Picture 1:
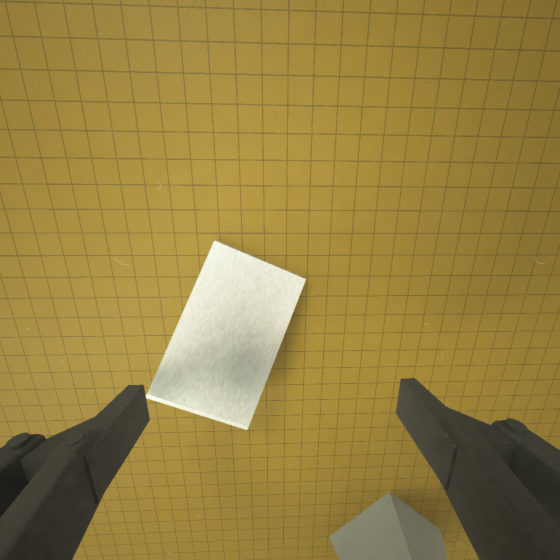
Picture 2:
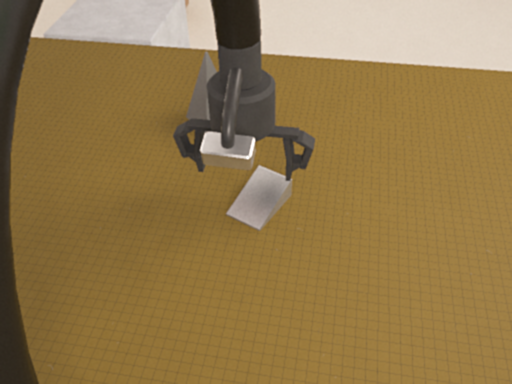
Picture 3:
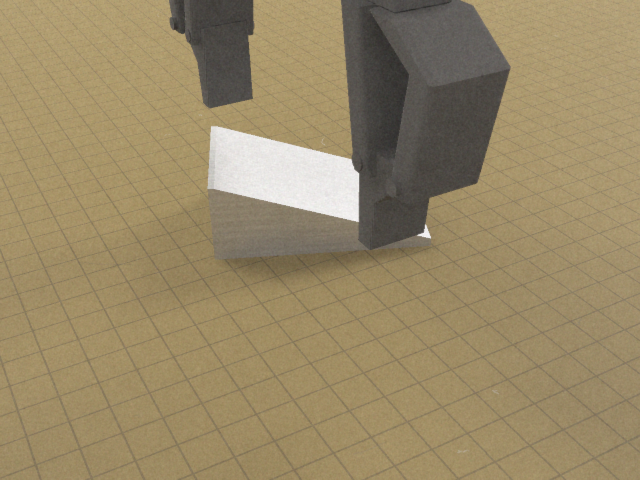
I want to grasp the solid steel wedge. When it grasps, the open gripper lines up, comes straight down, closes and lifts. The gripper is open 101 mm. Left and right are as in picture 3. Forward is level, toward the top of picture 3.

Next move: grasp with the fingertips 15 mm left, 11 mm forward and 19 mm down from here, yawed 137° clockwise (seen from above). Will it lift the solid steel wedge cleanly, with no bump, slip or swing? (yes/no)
no

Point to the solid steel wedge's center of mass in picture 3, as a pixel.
[289, 195]
